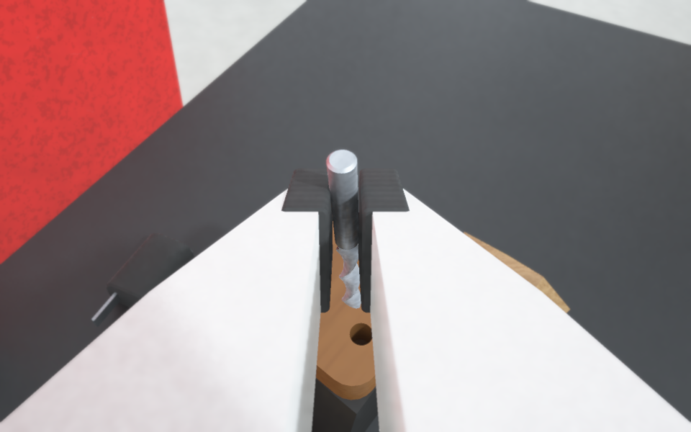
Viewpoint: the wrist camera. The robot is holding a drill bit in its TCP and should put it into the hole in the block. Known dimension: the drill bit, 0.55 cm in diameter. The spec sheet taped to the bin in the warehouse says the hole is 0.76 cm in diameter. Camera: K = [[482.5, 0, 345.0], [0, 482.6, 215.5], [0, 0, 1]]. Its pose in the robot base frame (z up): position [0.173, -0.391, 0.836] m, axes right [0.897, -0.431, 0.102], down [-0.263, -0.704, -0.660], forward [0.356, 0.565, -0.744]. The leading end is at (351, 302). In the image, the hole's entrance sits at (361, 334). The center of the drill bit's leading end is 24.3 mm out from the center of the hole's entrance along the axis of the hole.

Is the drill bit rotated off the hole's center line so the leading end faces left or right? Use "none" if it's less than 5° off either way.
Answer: none

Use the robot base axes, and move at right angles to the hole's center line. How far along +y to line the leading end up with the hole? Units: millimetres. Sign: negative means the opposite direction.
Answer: -2

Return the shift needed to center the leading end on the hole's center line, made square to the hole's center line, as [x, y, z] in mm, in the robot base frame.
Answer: [3.0, -1.6, 0.3]

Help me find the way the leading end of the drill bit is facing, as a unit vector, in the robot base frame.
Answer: [0.18, 0.05, -0.98]

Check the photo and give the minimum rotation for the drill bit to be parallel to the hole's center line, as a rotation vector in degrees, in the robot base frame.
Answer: [1, 2, 0]
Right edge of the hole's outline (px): (373, 334)
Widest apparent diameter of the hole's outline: 23 px
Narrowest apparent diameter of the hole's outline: 22 px
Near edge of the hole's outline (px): (360, 345)
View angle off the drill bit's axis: 24°
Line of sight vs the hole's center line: 21°
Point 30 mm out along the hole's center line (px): (364, 294)
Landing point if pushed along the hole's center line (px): (350, 333)
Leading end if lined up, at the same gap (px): (363, 303)
